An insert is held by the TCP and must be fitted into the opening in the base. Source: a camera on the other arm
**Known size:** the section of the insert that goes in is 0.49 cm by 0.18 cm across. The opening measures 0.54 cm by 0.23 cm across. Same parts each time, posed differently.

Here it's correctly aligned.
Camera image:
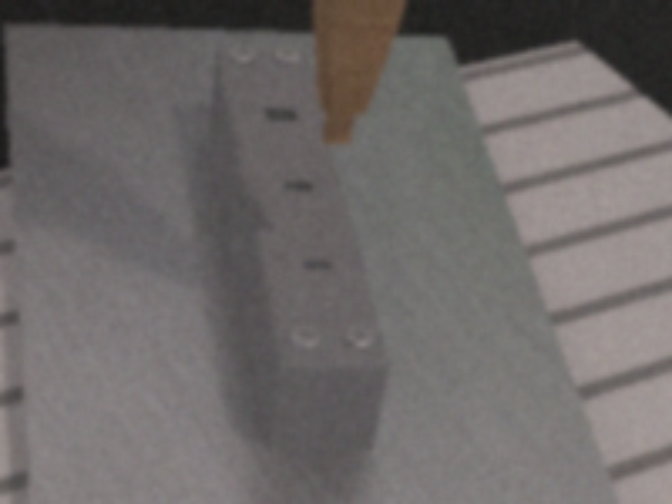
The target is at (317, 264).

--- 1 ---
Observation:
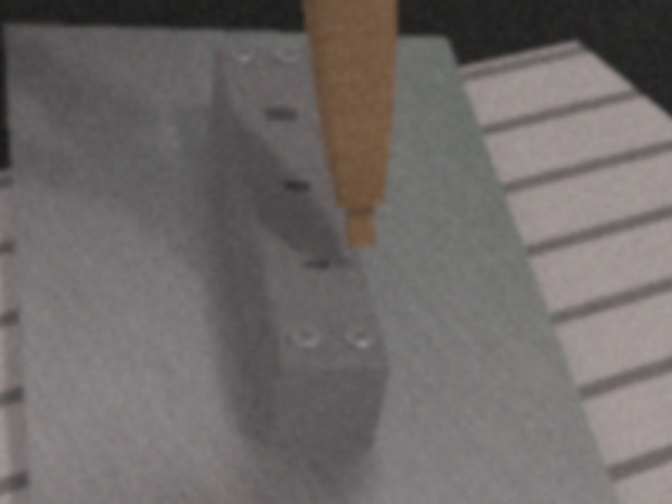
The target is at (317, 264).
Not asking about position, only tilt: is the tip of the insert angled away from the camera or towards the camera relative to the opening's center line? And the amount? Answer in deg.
27° towards

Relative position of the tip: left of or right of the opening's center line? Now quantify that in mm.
7 mm right

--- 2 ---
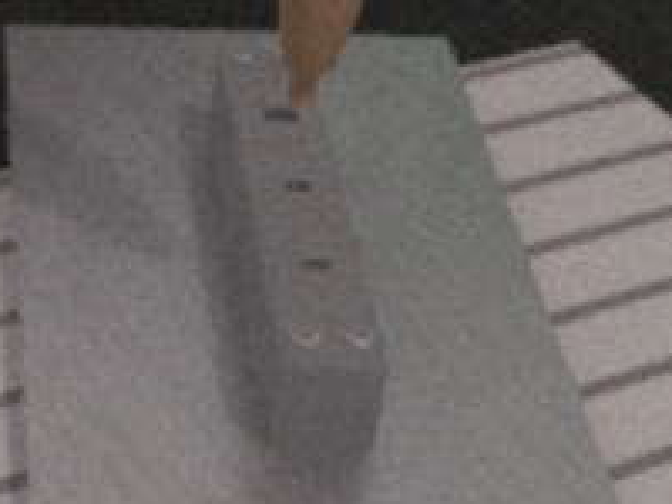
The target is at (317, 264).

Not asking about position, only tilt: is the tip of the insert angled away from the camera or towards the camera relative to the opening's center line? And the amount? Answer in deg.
0°

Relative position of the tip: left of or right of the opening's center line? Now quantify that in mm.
7 mm left
